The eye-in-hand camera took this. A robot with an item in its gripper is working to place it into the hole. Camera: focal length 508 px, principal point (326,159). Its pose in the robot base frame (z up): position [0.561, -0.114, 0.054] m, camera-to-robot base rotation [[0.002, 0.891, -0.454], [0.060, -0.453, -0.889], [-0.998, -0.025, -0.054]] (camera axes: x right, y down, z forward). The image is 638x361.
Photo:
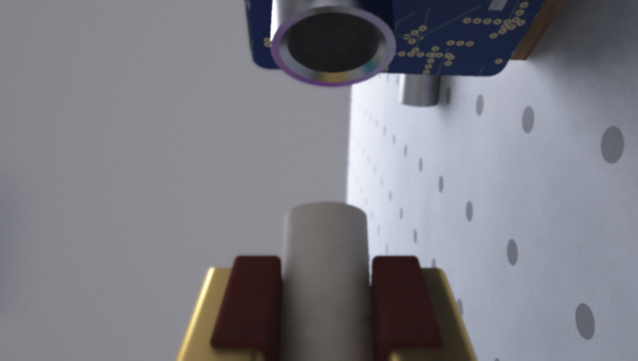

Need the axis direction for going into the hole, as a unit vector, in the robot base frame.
[-1.00, 0.00, 0.00]

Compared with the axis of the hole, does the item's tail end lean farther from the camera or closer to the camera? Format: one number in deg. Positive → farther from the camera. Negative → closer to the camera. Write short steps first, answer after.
If it were straight, the item would be seen about 70° from end-on
It's seen about 67° from end-on
Its tail end leans 70 - 67 = 3° closer to the camera, so its tip points farther from the camera
So: -3

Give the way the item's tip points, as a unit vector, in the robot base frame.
[-1.00, -0.04, 0.00]

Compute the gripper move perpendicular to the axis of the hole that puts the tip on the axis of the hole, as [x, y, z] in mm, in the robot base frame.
[0.0, 16.3, -0.3]

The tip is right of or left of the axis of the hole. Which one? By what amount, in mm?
1.4 mm left

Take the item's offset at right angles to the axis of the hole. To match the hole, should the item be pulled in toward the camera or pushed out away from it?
Pulled in

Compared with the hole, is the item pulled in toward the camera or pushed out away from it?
Pushed out
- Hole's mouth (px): (333,50)
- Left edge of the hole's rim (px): (286,51)
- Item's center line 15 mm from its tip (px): (326,305)
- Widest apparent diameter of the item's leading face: 82 px
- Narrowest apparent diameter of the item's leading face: 32 px
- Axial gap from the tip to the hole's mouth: 23.8 mm
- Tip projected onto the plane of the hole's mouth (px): (325,104)
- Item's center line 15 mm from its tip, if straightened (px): (326,306)
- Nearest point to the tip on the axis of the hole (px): (334,179)
